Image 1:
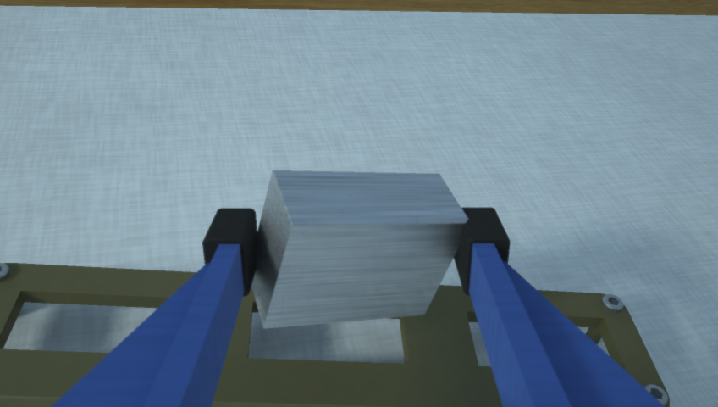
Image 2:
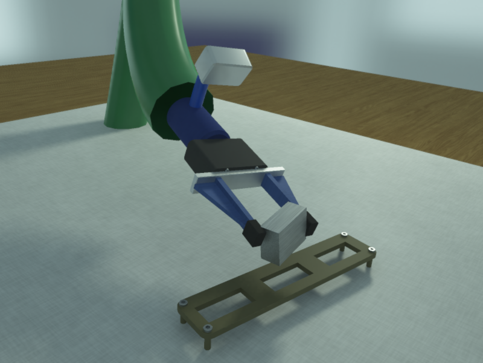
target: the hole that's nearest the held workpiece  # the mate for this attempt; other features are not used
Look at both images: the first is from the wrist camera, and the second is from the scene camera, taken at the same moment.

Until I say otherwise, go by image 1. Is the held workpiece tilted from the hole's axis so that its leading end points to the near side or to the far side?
Near side

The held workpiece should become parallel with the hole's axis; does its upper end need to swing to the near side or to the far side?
Near side

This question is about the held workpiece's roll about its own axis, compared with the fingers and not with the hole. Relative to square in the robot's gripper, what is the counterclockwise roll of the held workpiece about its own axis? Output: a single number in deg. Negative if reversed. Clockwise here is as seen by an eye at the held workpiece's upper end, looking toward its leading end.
19

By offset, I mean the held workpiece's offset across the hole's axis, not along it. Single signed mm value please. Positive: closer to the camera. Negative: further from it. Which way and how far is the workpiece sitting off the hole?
7

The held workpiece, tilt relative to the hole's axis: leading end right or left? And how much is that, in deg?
8° left

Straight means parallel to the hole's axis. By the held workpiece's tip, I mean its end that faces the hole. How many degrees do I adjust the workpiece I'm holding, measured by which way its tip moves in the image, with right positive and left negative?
8°

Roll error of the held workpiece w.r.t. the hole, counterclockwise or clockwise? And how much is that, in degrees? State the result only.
16° counterclockwise

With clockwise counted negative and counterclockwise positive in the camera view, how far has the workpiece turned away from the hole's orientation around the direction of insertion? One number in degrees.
+16°
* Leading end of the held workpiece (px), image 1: (337, 294)
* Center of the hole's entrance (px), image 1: (329, 331)
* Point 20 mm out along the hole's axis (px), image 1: (336, 284)
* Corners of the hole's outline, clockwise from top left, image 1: (253, 301), (402, 308), (409, 363), (247, 357)
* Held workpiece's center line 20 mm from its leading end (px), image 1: (358, 237)
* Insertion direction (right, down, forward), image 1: [-0.13, 0.76, 0.64]
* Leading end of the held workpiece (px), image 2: (284, 248)
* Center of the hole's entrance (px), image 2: (287, 276)
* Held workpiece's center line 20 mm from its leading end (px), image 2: (283, 229)
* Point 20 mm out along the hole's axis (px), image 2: (289, 256)
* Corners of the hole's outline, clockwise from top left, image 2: (259, 279), (297, 262), (313, 273), (275, 291)
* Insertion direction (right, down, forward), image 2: [-0.05, 0.91, 0.40]
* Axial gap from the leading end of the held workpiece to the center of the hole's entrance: 24 mm
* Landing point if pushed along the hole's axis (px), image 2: (281, 272)
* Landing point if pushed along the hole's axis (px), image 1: (328, 351)

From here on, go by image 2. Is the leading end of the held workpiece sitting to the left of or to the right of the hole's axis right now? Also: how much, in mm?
5 mm left

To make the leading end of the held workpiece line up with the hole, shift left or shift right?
Right
